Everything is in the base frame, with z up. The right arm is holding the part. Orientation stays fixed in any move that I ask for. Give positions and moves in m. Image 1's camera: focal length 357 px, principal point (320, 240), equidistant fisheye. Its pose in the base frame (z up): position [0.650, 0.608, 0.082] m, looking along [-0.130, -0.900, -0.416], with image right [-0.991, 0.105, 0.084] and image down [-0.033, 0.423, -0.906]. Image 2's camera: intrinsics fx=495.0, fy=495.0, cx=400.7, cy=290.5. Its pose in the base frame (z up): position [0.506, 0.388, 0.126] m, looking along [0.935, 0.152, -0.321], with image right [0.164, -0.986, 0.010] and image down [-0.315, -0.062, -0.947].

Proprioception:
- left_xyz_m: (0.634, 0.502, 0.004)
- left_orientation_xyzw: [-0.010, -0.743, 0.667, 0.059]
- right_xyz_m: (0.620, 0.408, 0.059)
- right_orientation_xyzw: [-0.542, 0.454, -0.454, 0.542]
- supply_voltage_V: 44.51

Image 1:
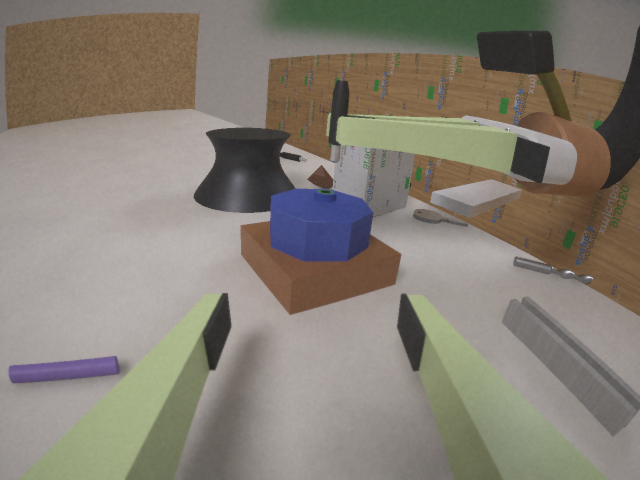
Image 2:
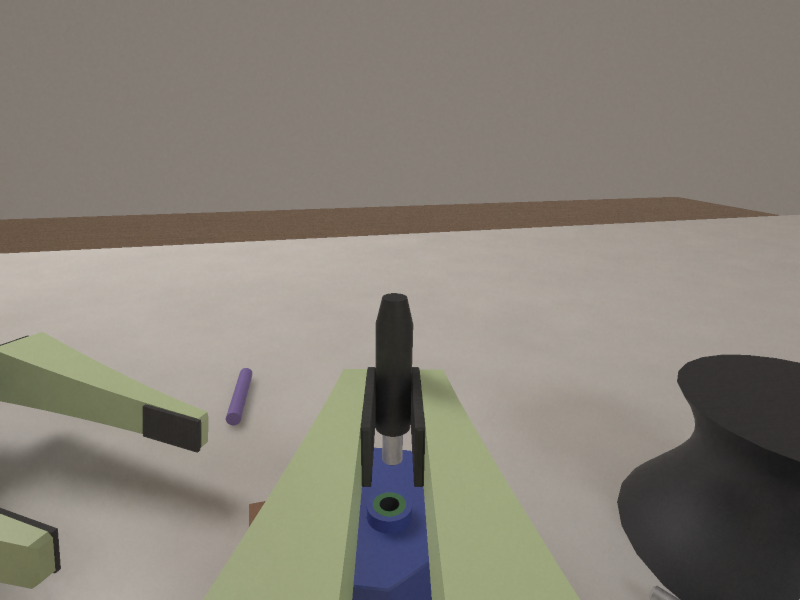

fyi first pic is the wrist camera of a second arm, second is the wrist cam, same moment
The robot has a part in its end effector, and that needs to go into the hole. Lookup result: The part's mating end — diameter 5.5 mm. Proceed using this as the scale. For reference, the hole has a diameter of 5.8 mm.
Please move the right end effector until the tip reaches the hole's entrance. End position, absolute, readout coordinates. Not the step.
(0.624, 0.409, 0.041)
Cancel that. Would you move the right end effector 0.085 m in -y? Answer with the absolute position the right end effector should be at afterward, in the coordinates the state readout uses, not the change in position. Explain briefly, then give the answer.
Now at (0.620, 0.408, 0.059)
Move by (0.000, -0.085, 0.000)
x: 0.620 + 0.000 = 0.620
y: 0.408 - 0.085 = 0.323
z: 0.059 + 0.000 = 0.059
=> (0.620, 0.323, 0.059)
